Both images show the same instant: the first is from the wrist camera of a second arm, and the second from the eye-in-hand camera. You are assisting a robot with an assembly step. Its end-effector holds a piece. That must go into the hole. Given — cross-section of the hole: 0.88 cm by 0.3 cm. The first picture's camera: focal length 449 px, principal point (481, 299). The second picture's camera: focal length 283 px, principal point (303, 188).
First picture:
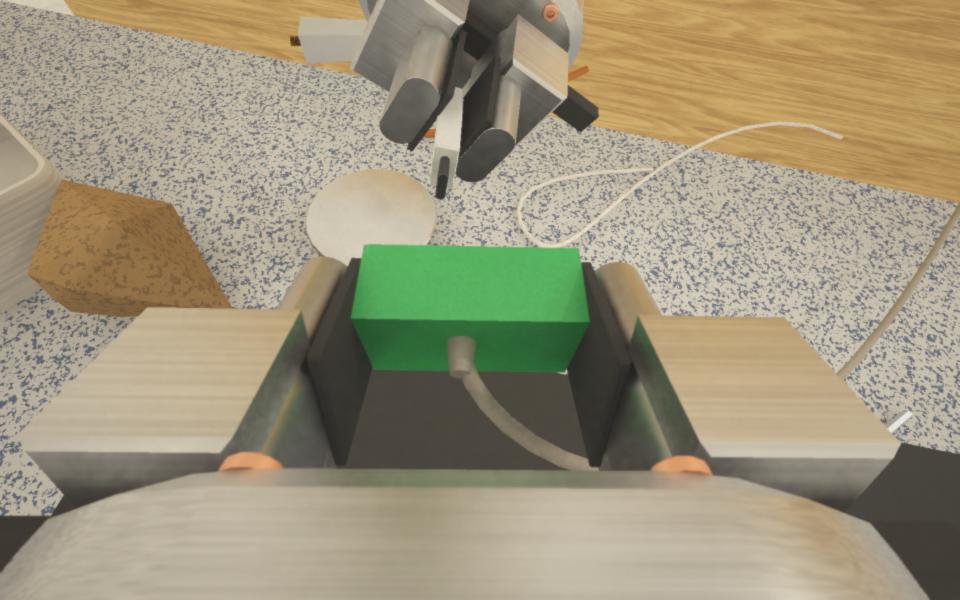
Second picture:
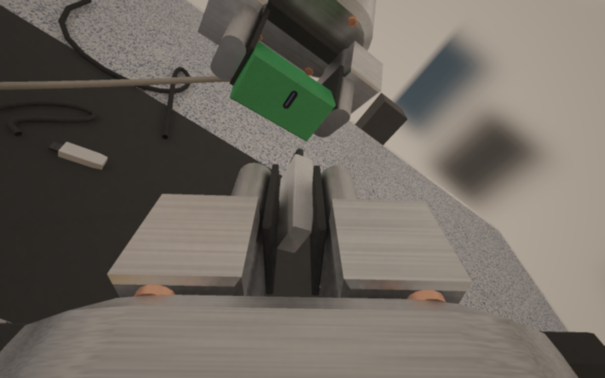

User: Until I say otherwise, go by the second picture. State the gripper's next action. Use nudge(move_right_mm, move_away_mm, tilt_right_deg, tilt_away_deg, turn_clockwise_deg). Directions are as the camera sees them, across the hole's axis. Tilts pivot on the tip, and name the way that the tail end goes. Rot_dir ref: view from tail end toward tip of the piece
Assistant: nudge(-1.1, -8.5, 3, -3, 10)
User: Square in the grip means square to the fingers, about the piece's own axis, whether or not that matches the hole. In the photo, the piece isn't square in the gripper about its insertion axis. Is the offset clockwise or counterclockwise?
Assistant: Clockwise
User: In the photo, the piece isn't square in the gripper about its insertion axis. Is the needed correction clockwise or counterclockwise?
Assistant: Counterclockwise
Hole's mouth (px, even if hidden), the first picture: (463, 269)
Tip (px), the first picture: (441, 187)
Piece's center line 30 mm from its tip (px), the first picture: (448, 116)
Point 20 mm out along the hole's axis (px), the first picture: (465, 194)
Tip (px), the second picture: (296, 156)
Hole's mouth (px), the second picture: (290, 100)
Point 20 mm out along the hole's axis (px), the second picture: (291, 123)
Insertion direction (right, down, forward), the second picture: [-0.06, -0.66, 0.75]
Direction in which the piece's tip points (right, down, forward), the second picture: [0.00, -0.70, 0.71]
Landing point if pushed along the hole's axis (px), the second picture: (293, 118)
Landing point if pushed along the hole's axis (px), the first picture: (435, 286)
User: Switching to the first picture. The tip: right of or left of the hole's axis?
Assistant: Left
